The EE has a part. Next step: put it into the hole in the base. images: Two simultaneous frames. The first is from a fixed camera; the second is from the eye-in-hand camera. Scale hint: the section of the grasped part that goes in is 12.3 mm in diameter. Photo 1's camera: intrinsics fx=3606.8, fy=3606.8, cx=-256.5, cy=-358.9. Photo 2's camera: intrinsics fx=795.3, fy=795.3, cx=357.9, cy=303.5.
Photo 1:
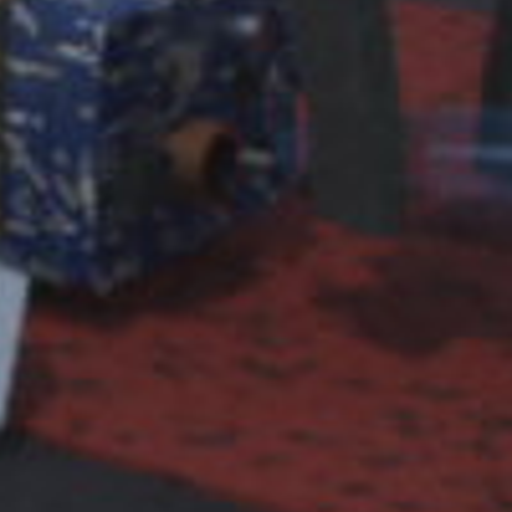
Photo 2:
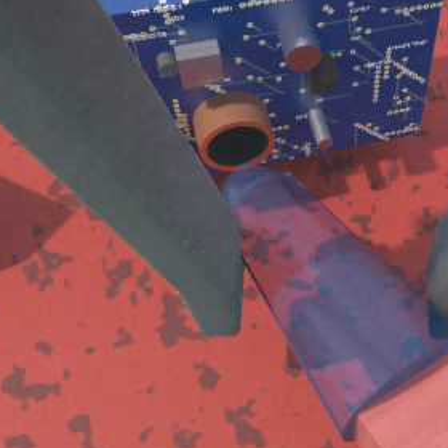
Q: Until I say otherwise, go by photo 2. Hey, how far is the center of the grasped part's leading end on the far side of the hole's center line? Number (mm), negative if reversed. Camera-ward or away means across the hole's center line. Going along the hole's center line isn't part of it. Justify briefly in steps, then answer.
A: Photo 2: tip at (240, 179), hole at (238, 147)
Photo 1: tip at (273, 156), hole at (220, 167)
Let g be the gap along the axis, d the offset away from photo 2's camera, and s the offset to the right in photo 2
s ≈ -1.1 mm
In photo 2 it looks 5.9 mm out along the axis: 0.79 g + 0.61 d = 5.9
In photo 1 it looks -3.9 mm across the axis (down is positive): 0.91 d - 0.41 s = -3.9
Solving: g = 11.2 mm, d = -4.8 mm
=> -4.8

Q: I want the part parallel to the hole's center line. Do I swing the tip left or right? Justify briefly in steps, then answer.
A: Tip at (240, 179)
50 mm back along its center line: (401, 384)
If it were straight, that would be at (305, 427)
The difference has a component of 104.8 px right
At about 6.1 px/mm, that's 104.8 / 6.1 = 17.2 mm
Its back end leans asin(17.2 / 50) = 20° that way, so its tip points left
=> right
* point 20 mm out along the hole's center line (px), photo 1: (321, 191)
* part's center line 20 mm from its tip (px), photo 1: (390, 167)
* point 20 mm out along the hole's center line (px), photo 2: (260, 230)
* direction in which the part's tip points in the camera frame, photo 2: [-0.59, -0.73, 0.34]
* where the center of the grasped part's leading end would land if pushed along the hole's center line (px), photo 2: (228, 133)
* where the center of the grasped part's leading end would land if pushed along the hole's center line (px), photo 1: (216, 144)
